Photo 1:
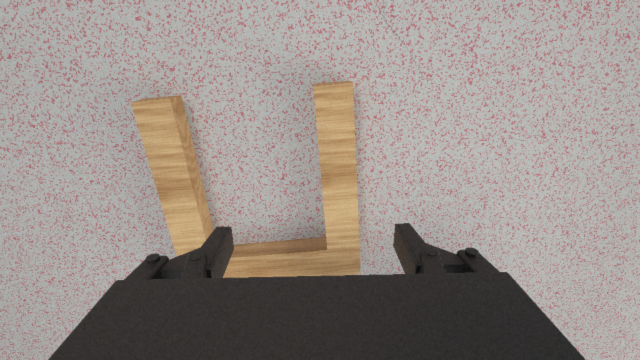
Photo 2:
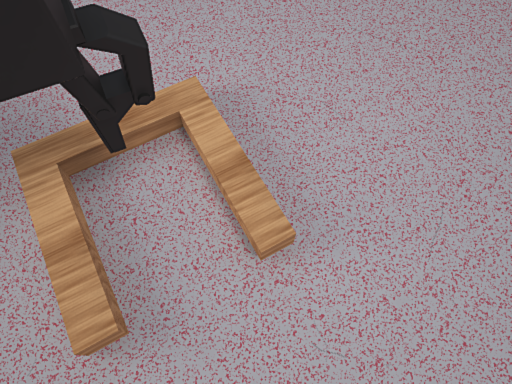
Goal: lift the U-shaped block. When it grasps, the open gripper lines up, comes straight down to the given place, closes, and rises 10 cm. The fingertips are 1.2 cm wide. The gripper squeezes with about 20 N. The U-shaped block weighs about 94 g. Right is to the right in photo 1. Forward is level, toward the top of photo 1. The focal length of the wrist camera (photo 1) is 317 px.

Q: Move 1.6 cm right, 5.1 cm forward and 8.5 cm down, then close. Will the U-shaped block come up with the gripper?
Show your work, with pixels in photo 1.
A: Open fingertips: (281, 96) and (393, 95)
Their height above the table: 0.7 cm
Way in: clear.
The fingers overlap it by 1.1 cm from their tips.
Width at the pads: 2.4 cm
Once gripped, the pads press on it head-on.
Weight: about 94 g
Center of mass: (264, 209), 9.4 cm horizontally from the middle of where it's gripped
The pads can hold that.
Answer: Yes.
